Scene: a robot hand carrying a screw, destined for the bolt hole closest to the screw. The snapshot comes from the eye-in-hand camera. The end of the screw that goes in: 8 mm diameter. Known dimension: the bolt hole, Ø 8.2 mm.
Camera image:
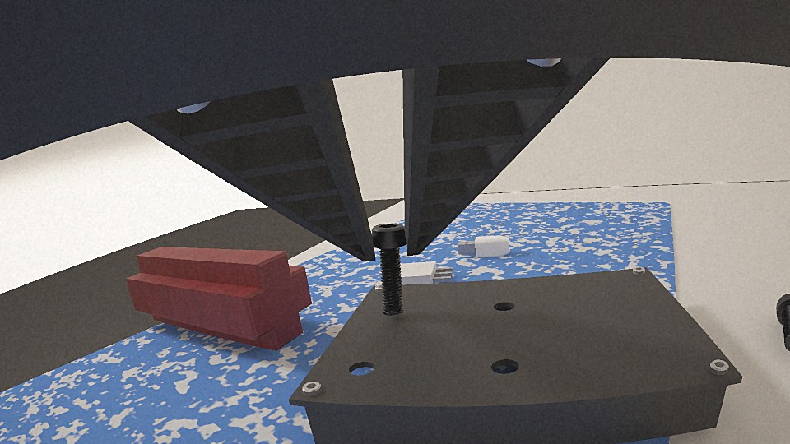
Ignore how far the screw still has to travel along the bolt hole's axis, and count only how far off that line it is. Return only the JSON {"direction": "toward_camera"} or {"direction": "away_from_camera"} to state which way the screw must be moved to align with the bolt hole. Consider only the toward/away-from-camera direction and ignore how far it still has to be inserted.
{"direction": "away_from_camera"}
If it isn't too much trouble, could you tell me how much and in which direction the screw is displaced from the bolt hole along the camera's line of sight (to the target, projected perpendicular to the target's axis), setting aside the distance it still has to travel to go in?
4.9 mm toward the camera
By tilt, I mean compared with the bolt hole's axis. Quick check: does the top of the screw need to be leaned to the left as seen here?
Yes.
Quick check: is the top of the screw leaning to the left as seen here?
No.
